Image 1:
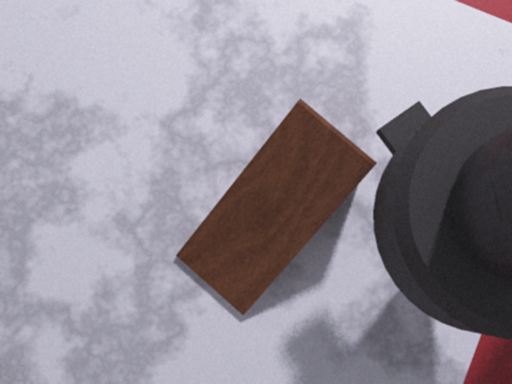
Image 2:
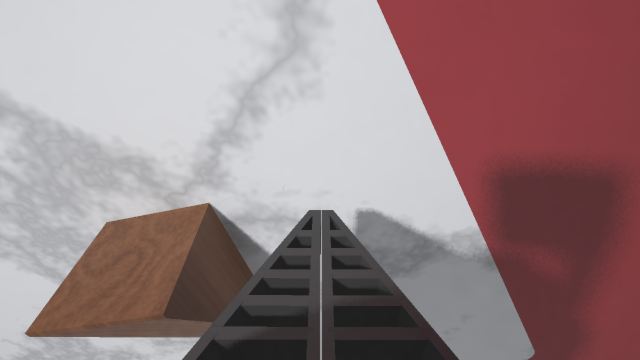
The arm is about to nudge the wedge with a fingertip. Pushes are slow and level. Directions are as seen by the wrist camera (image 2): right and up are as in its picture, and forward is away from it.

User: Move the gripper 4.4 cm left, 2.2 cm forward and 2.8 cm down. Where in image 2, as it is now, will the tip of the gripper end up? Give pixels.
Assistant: (203, 295)

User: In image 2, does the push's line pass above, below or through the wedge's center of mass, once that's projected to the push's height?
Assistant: Through it

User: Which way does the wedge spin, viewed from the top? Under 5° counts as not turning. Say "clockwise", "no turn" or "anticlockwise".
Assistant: no turn

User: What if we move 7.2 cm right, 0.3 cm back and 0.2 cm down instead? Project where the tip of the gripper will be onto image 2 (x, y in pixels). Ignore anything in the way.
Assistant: (560, 235)
